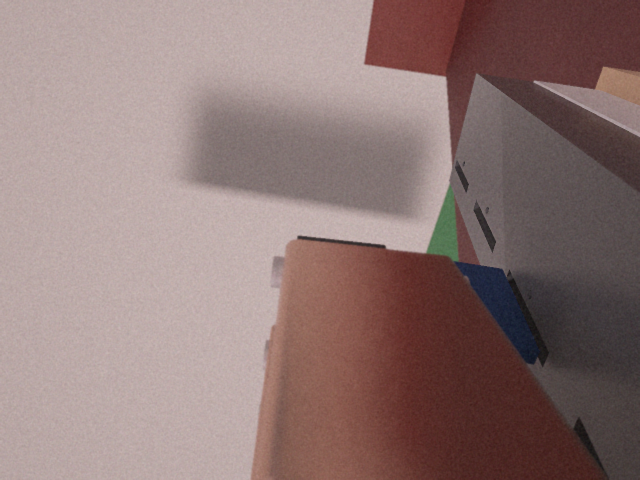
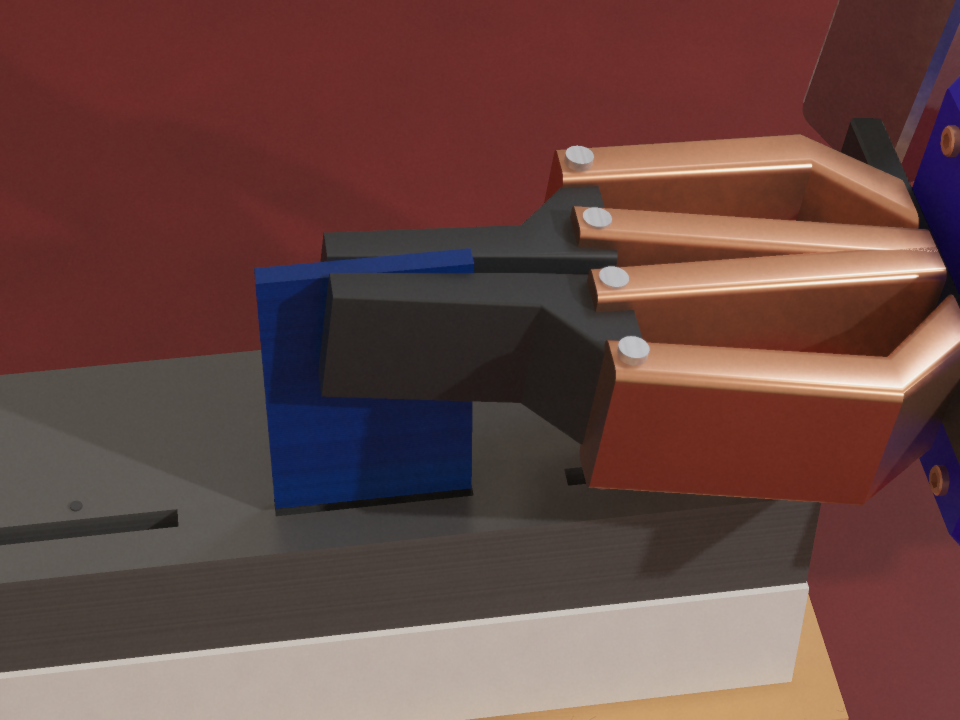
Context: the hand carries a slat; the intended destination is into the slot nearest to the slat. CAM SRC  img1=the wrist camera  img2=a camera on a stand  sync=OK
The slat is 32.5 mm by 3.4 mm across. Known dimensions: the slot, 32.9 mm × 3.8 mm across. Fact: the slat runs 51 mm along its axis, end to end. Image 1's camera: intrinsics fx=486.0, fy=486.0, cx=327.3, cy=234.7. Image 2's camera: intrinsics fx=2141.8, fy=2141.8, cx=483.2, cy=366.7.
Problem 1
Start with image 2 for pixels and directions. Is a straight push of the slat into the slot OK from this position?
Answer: Yes. It's lined up and straight, so slide it straight in.
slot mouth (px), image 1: (523, 312)
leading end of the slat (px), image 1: (517, 310)
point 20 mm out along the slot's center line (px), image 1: (435, 297)
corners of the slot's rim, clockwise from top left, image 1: (509, 269), (549, 352), (542, 368), (504, 281)
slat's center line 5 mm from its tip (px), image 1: (494, 307)
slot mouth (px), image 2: (374, 497)
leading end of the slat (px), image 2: (372, 491)
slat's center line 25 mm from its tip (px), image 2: (368, 386)
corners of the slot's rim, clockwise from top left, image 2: (273, 499), (470, 478), (473, 495), (275, 516)
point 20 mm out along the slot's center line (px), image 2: (370, 414)
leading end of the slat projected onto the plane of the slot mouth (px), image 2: (373, 497)
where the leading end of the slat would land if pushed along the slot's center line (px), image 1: (523, 311)
